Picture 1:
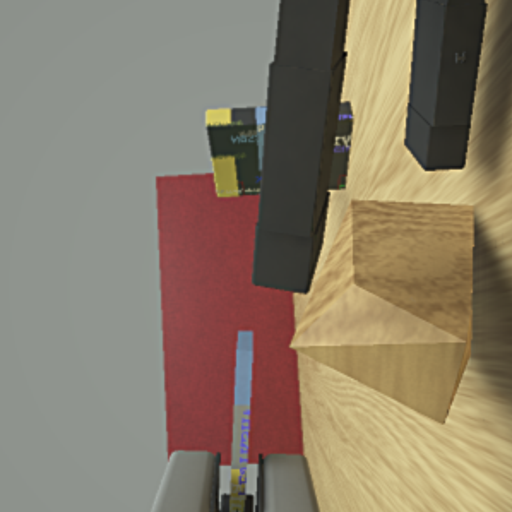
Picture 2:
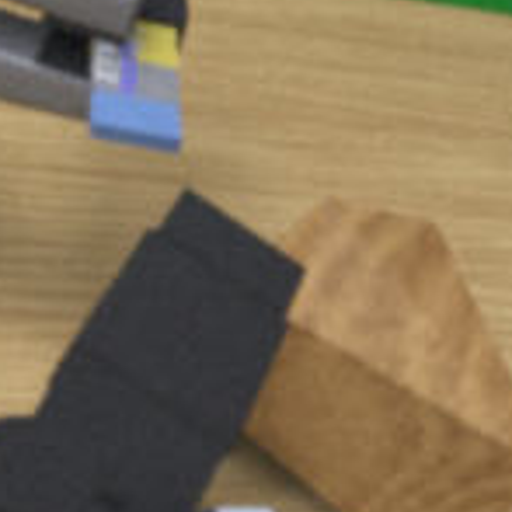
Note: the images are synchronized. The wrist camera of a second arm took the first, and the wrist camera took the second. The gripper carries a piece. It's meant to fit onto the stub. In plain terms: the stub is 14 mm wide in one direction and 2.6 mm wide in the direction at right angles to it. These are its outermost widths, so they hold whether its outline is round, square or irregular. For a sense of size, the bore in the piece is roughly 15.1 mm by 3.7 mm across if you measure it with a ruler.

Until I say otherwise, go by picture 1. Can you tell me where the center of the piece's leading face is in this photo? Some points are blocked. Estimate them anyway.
(289, 263)
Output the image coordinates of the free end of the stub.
(245, 340)
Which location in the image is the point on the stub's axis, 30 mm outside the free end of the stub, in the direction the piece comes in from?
(253, 162)
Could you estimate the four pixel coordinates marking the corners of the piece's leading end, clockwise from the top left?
(274, 236), (323, 244), (308, 295), (250, 285)
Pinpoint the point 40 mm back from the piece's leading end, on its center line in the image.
(313, 48)
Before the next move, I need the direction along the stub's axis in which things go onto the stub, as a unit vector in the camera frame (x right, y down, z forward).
[-0.05, 0.99, 0.14]
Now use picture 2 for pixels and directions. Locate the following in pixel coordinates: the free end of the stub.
(136, 138)
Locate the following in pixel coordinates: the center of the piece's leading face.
(230, 250)
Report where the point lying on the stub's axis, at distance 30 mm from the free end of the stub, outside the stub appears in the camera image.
(138, 269)
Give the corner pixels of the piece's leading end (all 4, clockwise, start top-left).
(186, 184), (310, 268), (271, 312), (154, 233)
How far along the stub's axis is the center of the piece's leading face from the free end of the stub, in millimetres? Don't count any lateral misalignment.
12.1 mm
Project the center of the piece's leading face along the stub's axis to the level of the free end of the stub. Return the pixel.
(225, 201)
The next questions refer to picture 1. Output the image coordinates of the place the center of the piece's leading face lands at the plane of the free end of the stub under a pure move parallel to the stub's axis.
(286, 322)
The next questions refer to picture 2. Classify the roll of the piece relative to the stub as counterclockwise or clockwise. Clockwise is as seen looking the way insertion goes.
Clockwise
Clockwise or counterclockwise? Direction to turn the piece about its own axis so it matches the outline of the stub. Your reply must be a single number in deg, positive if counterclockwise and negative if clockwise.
+12
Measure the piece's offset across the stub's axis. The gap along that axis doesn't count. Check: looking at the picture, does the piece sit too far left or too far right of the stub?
Too far right
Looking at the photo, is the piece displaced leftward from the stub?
No
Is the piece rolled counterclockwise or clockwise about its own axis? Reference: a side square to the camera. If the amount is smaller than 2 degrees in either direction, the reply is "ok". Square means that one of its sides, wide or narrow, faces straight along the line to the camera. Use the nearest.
Clockwise
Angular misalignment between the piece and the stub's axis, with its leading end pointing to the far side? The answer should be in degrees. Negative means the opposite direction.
+7
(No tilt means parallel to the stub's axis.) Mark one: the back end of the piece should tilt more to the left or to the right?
right
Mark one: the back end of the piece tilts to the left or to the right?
left
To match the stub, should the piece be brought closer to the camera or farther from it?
Closer
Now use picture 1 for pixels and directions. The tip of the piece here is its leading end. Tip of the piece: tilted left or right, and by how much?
Left by 2°
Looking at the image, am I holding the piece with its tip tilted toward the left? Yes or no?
Yes
